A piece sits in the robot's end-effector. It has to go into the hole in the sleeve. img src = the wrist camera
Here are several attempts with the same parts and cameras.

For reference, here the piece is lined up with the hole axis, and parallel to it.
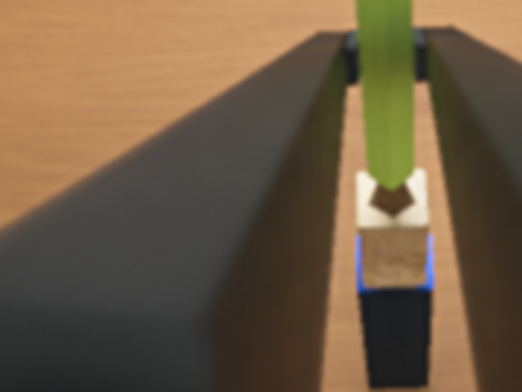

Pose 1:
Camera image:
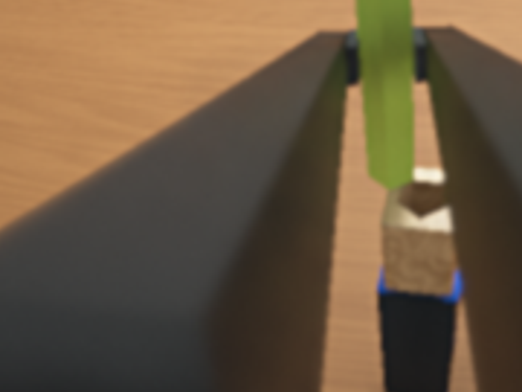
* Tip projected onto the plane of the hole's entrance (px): (392, 174)

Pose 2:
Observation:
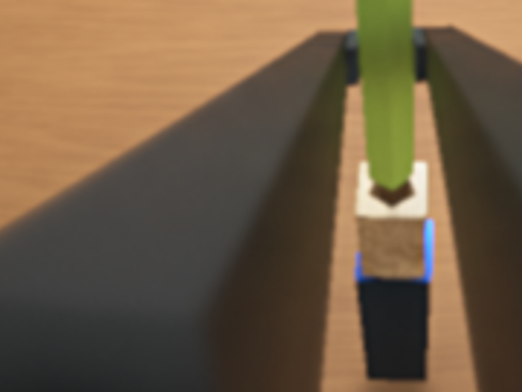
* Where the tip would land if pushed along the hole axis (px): (391, 198)

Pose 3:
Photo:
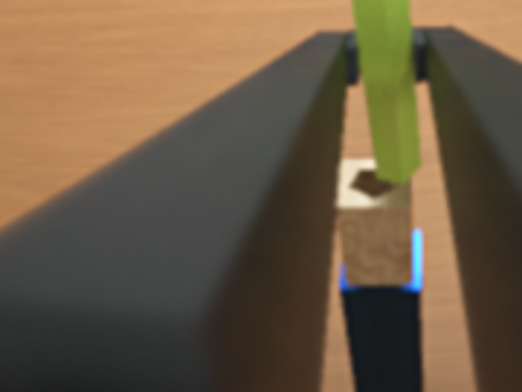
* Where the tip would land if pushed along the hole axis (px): (397, 175)

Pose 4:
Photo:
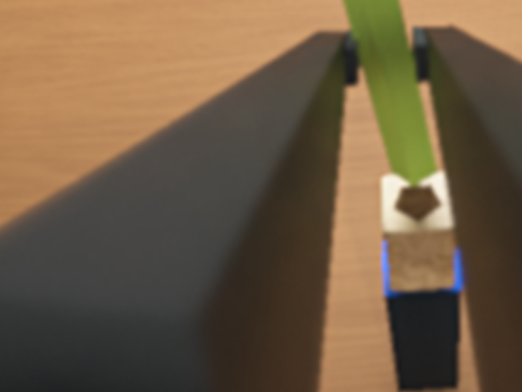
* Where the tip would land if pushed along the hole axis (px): (417, 195)
